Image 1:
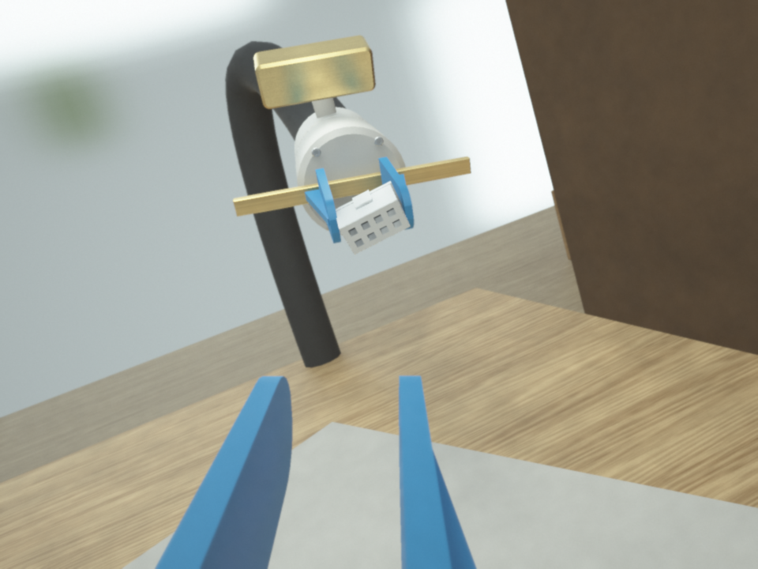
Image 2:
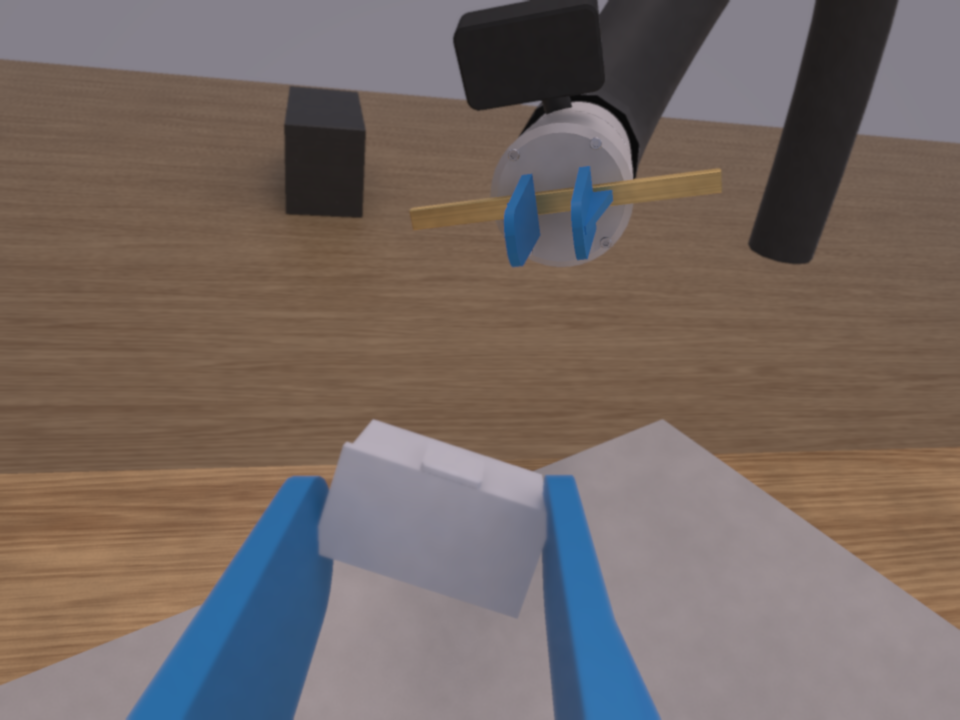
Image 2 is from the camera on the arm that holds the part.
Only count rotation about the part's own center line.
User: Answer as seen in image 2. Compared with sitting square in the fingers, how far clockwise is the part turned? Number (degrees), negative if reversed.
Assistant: +19
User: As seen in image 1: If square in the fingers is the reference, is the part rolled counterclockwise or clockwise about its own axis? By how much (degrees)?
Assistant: 19° counterclockwise
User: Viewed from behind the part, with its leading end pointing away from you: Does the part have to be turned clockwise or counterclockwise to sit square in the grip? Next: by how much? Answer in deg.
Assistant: 19° counterclockwise
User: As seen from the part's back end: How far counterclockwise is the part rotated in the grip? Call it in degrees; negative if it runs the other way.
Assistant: -19
